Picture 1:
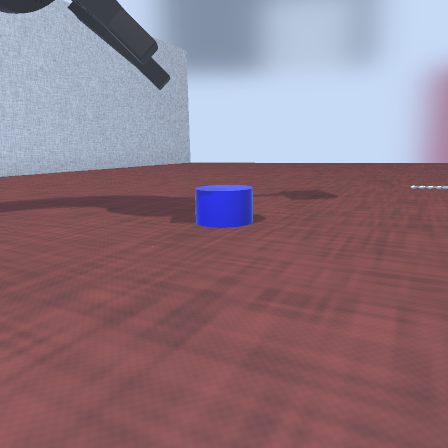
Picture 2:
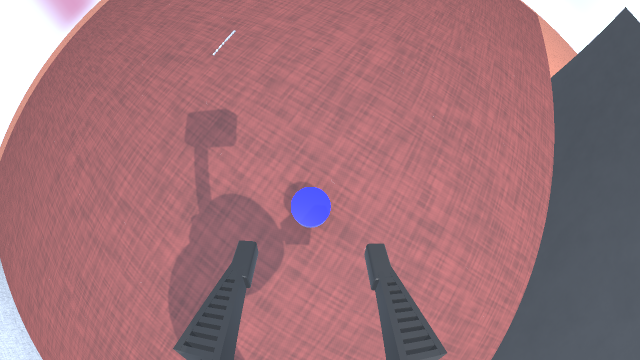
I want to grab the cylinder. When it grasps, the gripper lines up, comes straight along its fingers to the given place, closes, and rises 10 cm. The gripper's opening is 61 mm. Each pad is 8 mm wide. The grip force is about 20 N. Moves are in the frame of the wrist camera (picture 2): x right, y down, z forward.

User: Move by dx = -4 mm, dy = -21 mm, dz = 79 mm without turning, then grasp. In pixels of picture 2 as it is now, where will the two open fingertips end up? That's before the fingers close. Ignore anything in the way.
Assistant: (275, 199) and (344, 200)

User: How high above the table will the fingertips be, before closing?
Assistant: 13 mm

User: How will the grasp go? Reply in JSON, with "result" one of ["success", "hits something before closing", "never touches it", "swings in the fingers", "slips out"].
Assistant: {"result": "success"}

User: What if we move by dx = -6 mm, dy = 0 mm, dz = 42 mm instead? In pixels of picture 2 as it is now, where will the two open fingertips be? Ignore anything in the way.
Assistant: (265, 231) and (347, 233)

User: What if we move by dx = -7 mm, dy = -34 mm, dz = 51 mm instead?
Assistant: (265, 184) and (345, 186)

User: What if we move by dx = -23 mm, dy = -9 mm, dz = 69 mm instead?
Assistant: (251, 214) and (322, 216)

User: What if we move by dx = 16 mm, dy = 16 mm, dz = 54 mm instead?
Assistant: (295, 248) and (371, 248)
